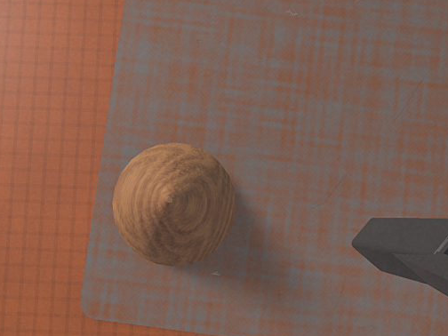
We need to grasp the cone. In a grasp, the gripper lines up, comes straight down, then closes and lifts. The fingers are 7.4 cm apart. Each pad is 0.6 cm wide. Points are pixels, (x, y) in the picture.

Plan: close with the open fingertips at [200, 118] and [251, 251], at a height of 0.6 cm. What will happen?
It slips out as the fingers close.
